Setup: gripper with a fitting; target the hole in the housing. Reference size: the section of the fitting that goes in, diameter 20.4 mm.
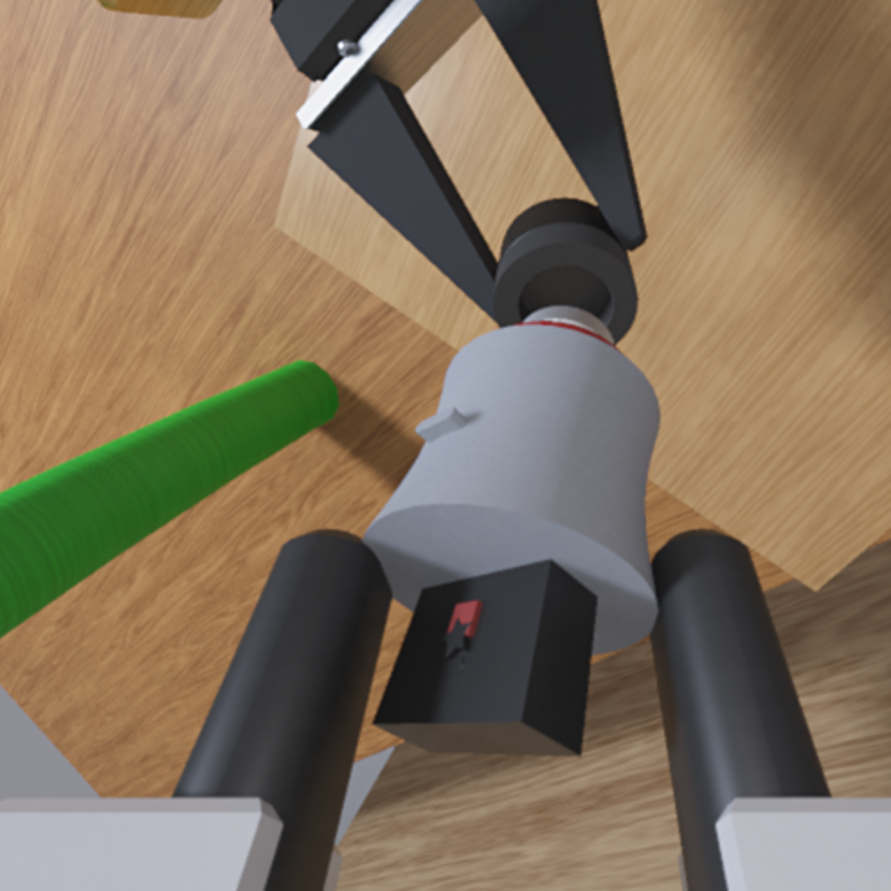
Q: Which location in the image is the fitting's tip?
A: (565, 344)
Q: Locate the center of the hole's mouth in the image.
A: (565, 308)
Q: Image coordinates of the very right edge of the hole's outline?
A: (612, 305)
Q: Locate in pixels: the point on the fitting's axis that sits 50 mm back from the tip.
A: (508, 579)
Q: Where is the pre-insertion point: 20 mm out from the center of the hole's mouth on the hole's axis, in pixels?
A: (568, 364)
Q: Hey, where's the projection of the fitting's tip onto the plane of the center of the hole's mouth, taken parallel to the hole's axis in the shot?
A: (563, 301)
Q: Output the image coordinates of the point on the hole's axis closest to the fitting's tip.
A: (567, 351)
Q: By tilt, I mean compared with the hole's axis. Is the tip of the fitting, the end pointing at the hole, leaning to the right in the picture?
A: Yes
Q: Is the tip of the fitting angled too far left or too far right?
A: Too far right
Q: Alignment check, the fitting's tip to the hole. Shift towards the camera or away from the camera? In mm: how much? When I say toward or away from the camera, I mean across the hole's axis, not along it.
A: Away, 2 mm
